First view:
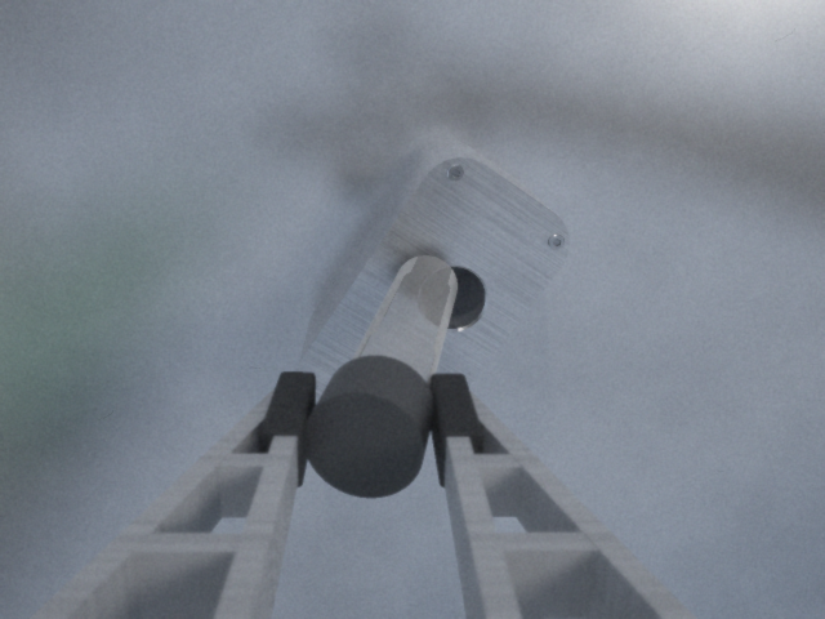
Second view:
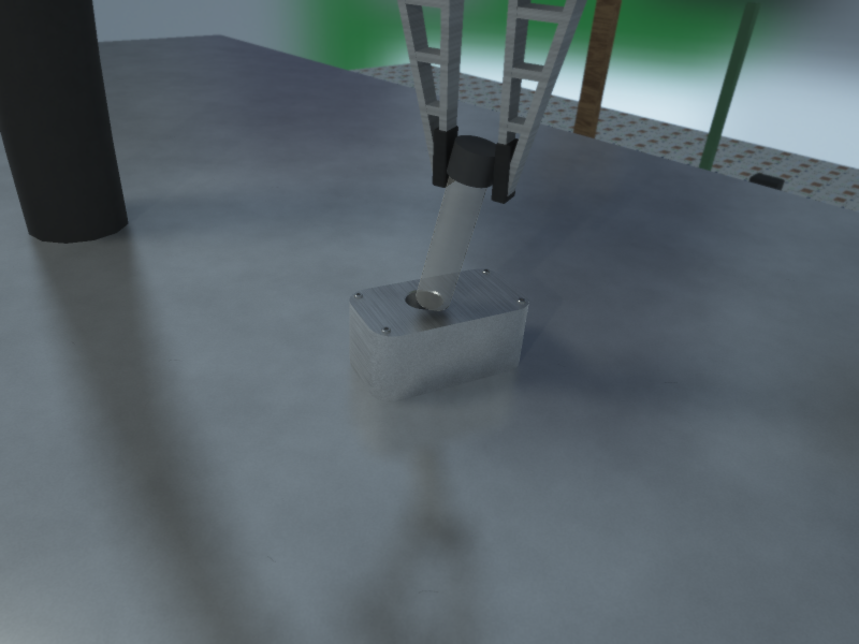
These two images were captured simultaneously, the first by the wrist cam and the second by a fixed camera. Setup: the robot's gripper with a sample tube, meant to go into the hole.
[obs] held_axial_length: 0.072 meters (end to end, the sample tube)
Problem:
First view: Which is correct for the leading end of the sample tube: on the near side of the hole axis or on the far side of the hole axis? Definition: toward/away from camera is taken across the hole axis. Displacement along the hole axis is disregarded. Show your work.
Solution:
The first view: tip at (427, 283), hole at (452, 299)
The second view: tip at (432, 301), hole at (424, 299)
Let g be the gap along the axis, d the offset away from the first view's camera, and s the offset to the right in the first view
s ≈ -5.4 mm
In the first view it looks -5.5 mm out along the axis: 0.36 g + 0.93 d + 0.04 s = -5.5
In the second view it looks -0.8 mm out along the axis: 0.87 g + 0.48 d + 0.12 s = -0.8
Solving: g = 3.8 mm, d = -7.1 mm
Final answer: Near side
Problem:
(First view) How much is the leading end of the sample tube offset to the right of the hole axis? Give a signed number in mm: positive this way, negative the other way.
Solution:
-5.4
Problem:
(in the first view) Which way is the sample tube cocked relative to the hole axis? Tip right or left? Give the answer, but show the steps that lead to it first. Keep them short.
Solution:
Tip at (427, 283)
50 mm back along its center line: (390, 377)
If it were straight, that would be at (445, 376)
The difference has a component of 54.3 px left
At about 5.58 px/mm, that's 54.3 / 5.58 = 9.7 mm
Its tail end leans asin(9.7 / 50) = 11° that way, so its tip points right
Final answer: Right
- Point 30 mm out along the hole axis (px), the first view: (467, 348)
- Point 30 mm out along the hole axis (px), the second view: (428, 238)
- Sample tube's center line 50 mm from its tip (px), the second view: (462, 199)
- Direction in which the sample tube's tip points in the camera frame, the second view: [-0.24, 0.78, 0.58]
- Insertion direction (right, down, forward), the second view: [-0.06, 0.85, 0.52]
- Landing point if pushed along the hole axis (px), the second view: (431, 308)
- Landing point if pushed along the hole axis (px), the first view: (426, 279)
